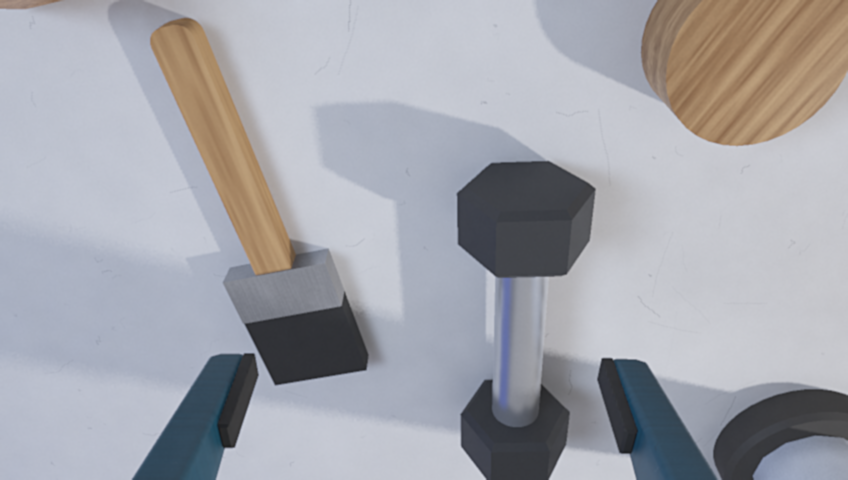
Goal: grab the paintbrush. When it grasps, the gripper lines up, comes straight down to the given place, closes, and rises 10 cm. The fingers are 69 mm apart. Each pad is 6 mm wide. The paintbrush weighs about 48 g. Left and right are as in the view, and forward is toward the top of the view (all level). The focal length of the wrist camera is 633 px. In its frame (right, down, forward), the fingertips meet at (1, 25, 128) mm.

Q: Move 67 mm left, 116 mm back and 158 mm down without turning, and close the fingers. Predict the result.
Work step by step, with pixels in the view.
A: Open fingertips: (231, 314) and (366, 316)
Their height above the table: 5 mm
Way in: clear.
The fingers overlap it by 8 mm from their tips.
Width at the pads: 53 mm
Once gripped, the pads press on it about 15° from head-on.
Weight: about 48 g
Center of mass: (275, 263), 32 mm horizontally from the middle of where it's gripped
The pads can hold that.
Answer: It's held firmly, and lifts cleanly.

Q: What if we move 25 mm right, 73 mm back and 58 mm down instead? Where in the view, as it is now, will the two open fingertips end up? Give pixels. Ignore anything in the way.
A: (402, 403) and (604, 406)

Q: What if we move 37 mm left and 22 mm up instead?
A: (13, 450) and (410, 456)

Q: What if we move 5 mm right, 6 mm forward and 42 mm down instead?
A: (311, 230) and (582, 233)
